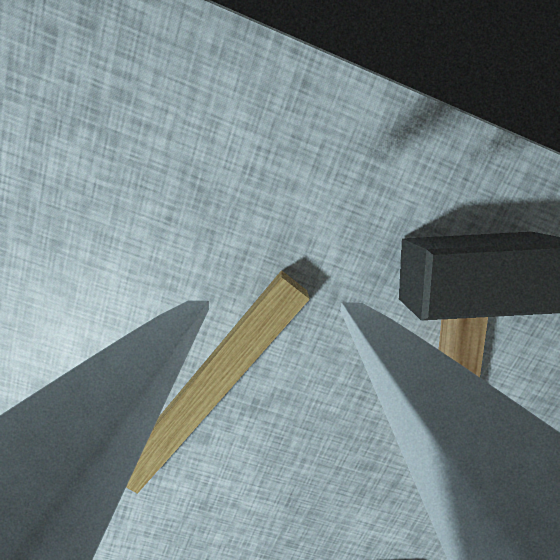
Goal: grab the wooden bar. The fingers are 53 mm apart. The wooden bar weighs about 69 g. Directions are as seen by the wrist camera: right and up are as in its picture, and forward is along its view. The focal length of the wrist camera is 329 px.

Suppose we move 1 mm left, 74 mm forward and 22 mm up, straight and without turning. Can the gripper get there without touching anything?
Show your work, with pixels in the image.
Path of the gripper's tip: (275, 305) to (275, 261)
Height above the table: 114 mm to 37 mm
Nothing is in the way.
Answer: Yes

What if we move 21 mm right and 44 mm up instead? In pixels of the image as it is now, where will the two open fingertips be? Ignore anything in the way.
(261, 194) and (392, 197)

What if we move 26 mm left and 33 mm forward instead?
(170, 299) and (276, 301)

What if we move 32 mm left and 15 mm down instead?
(128, 342) and (261, 343)

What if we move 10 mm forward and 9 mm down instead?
(214, 323) and (336, 325)
